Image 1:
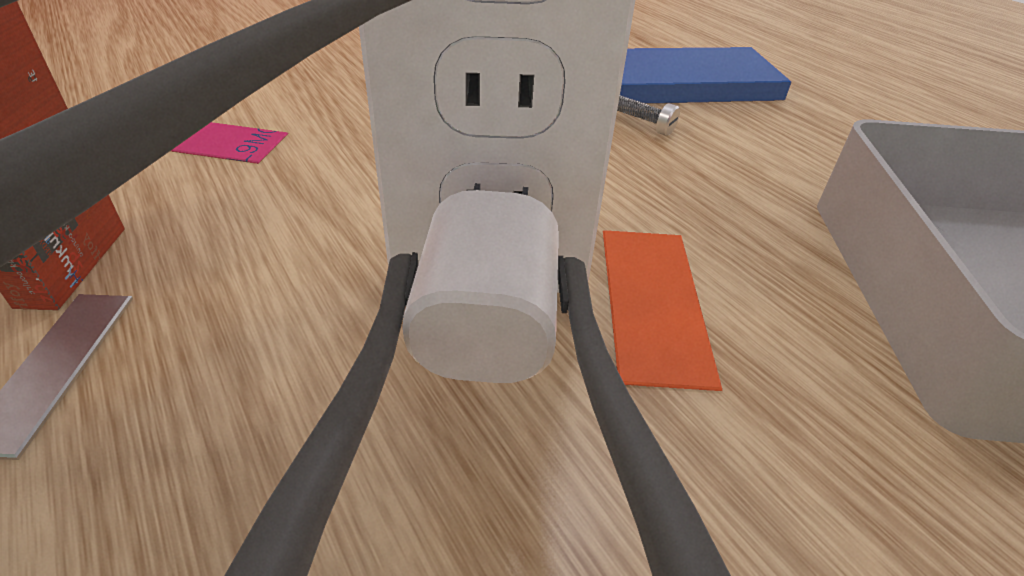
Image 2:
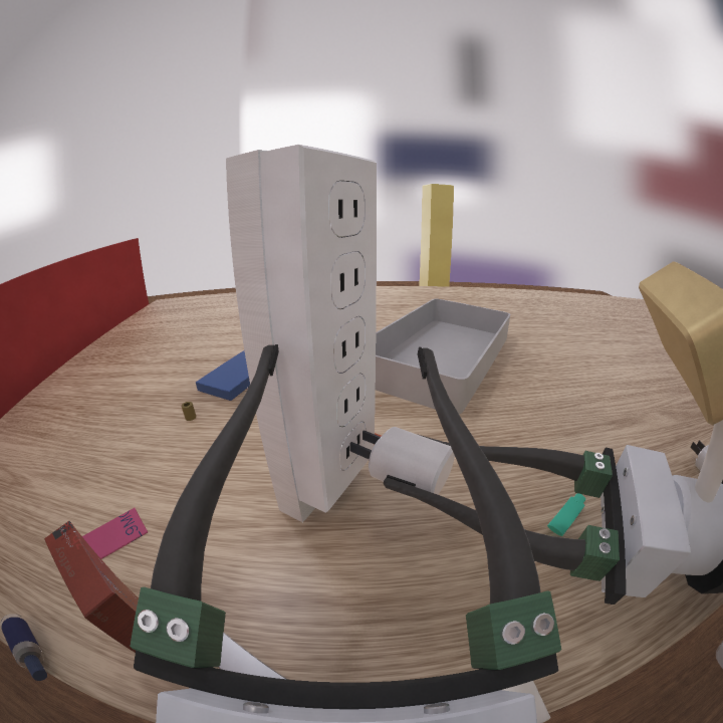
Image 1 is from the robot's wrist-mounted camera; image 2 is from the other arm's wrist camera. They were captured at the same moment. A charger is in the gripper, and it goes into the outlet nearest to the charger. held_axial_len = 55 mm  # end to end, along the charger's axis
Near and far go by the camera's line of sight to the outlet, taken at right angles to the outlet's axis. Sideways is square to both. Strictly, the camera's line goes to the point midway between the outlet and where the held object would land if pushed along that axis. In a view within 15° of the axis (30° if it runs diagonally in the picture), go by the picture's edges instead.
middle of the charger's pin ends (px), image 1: (501, 194)
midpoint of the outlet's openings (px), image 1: (496, 203)
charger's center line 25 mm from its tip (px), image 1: (492, 252)
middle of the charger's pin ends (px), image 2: (356, 440)
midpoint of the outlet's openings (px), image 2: (353, 445)
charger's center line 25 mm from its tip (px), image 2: (394, 455)
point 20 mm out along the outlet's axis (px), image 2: (384, 456)
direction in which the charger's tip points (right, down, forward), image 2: [-0.84, -0.24, 0.49]
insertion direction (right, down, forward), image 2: [-0.88, -0.20, 0.43]
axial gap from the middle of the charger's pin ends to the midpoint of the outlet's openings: 1.5 mm
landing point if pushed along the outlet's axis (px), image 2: (354, 439)
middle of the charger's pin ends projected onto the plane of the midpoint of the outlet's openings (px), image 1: (501, 191)

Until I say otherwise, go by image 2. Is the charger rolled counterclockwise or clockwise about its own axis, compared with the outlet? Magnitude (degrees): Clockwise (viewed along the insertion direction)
0.0°

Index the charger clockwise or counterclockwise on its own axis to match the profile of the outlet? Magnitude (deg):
0.0°

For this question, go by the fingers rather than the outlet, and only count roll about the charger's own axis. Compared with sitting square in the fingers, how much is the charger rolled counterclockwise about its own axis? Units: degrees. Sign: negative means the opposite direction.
0.0

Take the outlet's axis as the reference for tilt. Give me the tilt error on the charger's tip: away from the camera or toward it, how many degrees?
Away from the camera, 3.6°

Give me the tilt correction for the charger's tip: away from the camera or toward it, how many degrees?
Toward the camera, 3.6°

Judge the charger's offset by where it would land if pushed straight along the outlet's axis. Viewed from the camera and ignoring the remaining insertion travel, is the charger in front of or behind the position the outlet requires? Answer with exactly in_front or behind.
in_front

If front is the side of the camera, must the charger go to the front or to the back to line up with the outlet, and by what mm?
To the back, 1.7 mm.

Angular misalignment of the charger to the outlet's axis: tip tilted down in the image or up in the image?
up

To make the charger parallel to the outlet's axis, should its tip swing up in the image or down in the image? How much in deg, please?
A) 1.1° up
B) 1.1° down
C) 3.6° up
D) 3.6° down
D
